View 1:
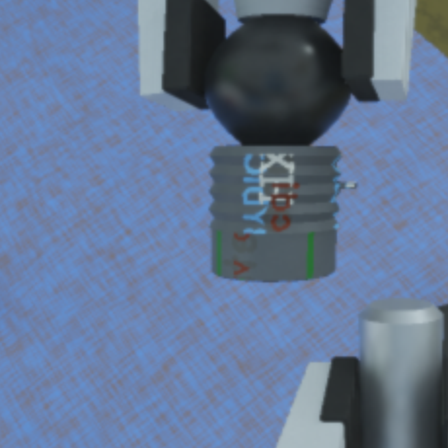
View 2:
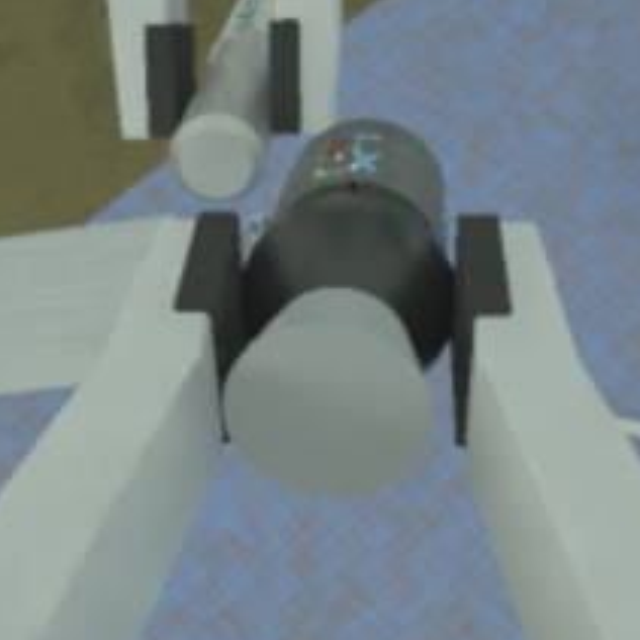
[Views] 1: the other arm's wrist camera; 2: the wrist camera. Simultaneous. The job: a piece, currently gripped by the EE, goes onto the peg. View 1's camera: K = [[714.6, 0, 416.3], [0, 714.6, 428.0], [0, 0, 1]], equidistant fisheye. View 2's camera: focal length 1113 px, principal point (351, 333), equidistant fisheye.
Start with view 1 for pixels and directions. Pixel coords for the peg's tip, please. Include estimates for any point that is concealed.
(400, 304)
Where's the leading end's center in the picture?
(273, 270)
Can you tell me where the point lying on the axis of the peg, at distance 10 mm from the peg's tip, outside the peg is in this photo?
(400, 253)
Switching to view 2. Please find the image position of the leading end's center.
(367, 190)
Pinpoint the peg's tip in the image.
(215, 164)
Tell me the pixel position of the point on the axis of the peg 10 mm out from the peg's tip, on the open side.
(206, 188)
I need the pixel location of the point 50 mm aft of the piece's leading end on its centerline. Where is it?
(338, 352)
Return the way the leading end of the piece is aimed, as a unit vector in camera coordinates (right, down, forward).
[0.08, -0.50, 0.86]
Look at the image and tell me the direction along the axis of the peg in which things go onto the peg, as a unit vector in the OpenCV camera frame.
[0.03, -0.52, 0.86]
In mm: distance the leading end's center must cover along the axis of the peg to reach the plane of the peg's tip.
6 mm
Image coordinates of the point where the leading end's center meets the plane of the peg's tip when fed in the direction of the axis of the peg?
(368, 175)
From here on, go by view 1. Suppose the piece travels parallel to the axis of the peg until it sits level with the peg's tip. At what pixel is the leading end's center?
(274, 302)
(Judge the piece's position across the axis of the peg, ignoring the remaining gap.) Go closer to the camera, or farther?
Closer.
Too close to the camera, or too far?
Too far.
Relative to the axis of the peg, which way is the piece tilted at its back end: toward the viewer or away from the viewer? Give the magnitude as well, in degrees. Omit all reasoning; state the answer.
toward, 1°
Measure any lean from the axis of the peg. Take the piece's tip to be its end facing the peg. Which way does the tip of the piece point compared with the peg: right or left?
Left
